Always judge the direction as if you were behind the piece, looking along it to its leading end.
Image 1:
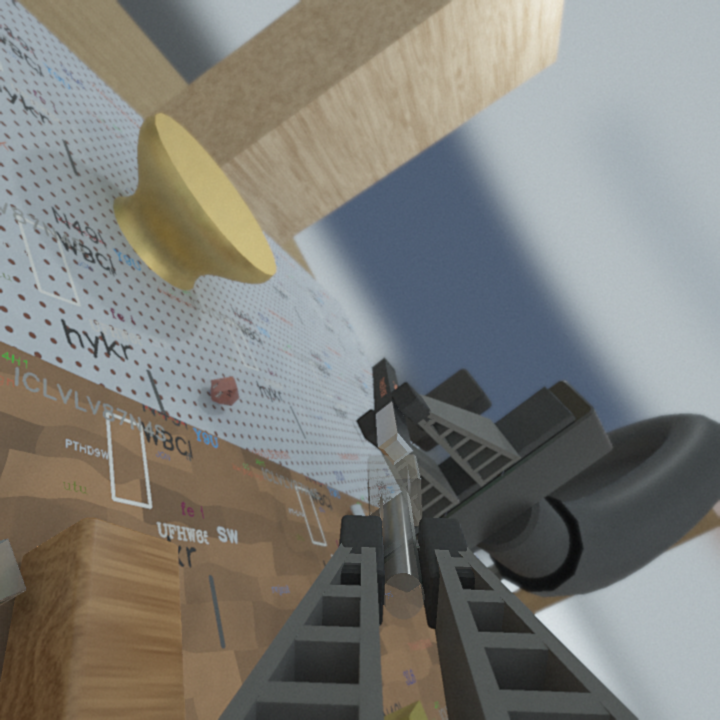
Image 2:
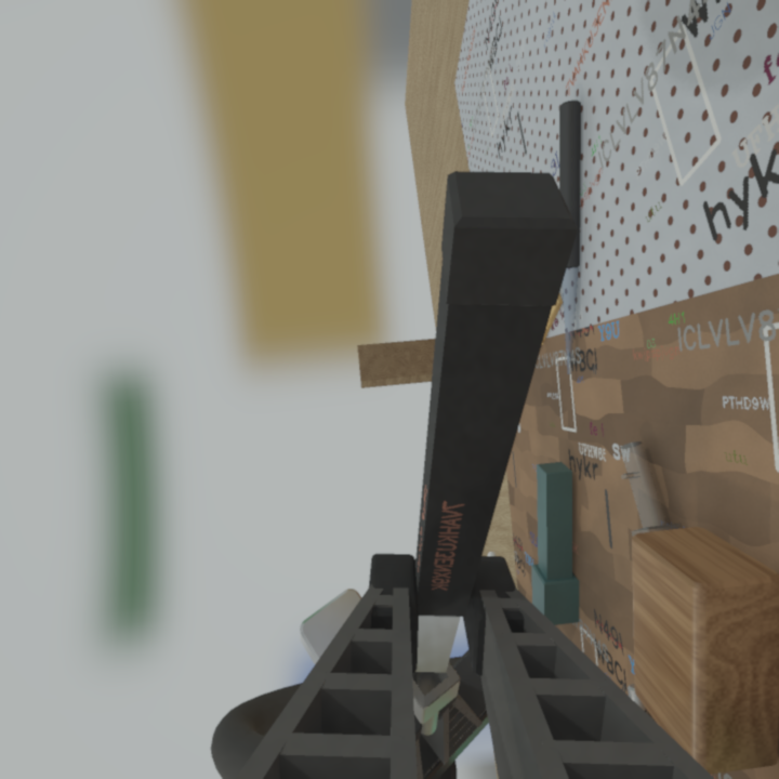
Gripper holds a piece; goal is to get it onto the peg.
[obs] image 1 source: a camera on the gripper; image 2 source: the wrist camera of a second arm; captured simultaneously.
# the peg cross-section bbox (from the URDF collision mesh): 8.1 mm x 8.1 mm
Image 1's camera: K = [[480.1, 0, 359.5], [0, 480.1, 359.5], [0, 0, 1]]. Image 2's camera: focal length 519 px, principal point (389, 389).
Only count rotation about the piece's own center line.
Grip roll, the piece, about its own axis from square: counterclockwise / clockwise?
Counterclockwise
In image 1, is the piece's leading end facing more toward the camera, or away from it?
Away
